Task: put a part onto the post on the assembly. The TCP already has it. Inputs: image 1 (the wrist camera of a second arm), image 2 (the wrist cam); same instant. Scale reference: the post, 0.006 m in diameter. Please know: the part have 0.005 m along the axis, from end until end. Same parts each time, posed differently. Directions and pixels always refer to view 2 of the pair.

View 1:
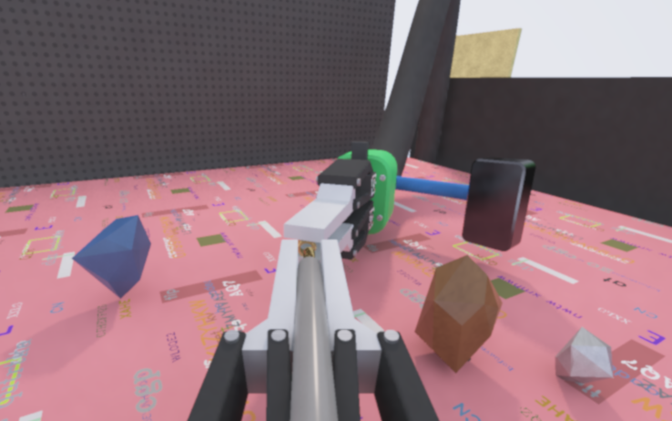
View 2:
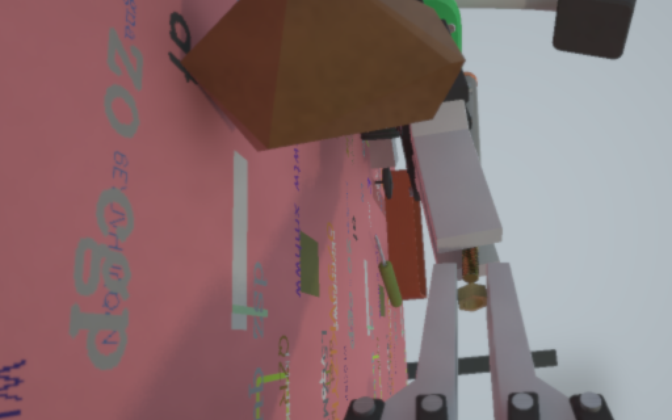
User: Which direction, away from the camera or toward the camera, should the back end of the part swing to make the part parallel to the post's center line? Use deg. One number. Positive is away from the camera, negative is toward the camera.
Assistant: -2
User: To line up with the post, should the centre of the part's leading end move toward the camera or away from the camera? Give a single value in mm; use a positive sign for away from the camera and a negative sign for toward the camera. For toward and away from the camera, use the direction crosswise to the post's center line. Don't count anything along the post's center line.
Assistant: -1.5
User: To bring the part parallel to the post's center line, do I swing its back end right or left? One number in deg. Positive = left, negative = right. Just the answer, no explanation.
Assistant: +8
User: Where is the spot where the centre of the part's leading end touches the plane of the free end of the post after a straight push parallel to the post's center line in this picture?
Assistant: [470, 281]

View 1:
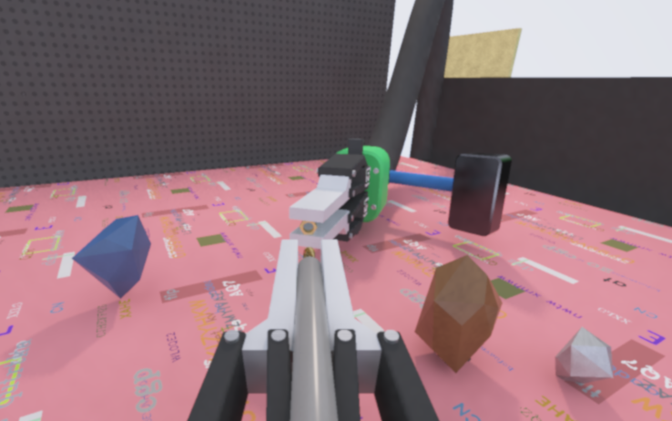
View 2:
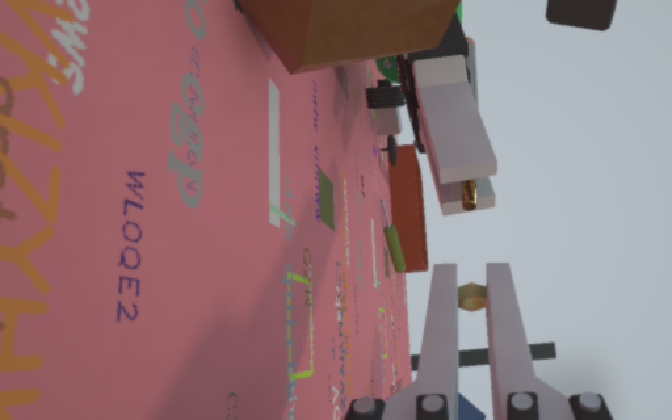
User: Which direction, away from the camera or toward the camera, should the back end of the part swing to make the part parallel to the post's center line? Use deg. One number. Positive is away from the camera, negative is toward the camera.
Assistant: 0
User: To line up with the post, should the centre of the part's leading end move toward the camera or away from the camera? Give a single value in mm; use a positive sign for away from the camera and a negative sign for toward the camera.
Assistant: 0.0
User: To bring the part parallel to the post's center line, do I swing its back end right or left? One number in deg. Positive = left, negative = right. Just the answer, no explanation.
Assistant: 0
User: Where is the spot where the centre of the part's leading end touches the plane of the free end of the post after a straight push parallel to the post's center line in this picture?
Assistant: [469, 206]

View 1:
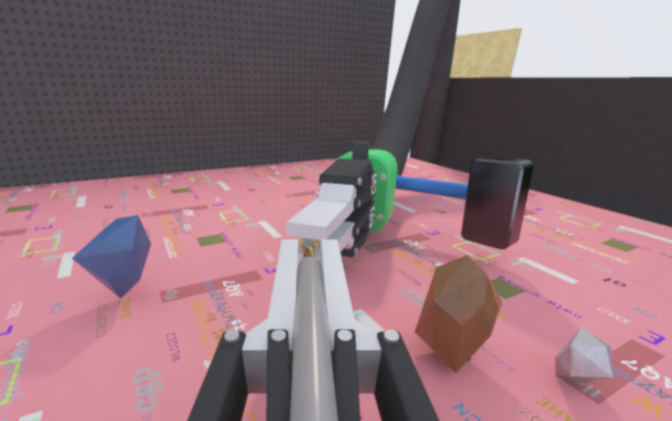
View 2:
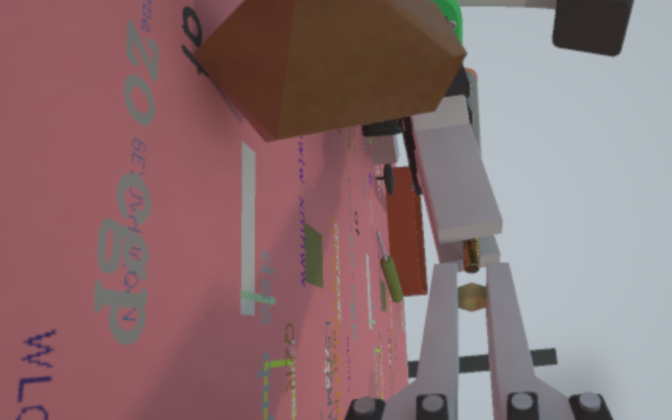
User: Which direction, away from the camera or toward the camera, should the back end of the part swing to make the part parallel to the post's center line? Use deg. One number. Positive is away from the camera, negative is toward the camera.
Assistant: 0
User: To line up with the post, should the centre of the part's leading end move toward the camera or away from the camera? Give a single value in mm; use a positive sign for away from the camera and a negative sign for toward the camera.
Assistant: -0.2
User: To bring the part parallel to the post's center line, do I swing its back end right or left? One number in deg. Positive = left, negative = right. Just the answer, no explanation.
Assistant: 0
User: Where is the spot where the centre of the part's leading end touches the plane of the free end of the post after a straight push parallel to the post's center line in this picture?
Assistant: [471, 269]

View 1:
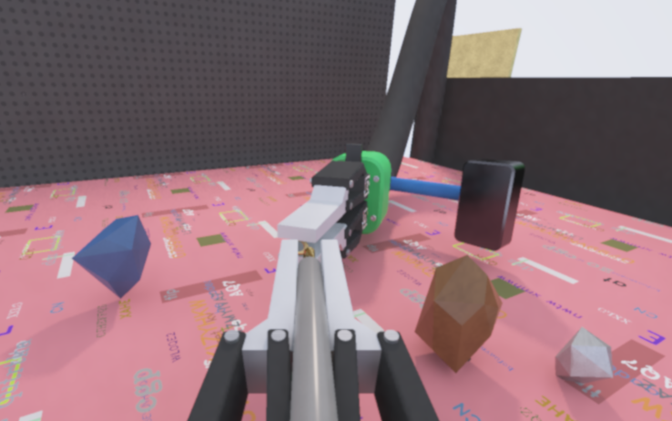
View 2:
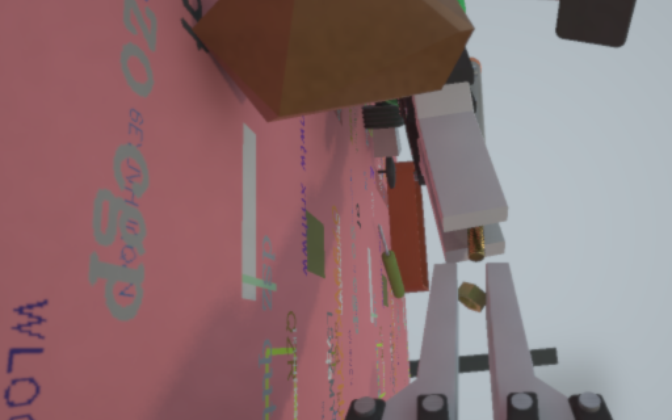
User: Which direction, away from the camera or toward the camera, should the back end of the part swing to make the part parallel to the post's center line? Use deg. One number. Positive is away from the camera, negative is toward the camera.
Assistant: -9
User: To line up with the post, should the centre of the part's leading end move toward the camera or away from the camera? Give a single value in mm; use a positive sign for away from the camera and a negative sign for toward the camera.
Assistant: -5.5
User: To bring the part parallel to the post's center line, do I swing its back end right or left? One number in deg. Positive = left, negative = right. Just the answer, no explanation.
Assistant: -33
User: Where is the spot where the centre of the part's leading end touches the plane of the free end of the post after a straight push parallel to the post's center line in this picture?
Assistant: [475, 266]
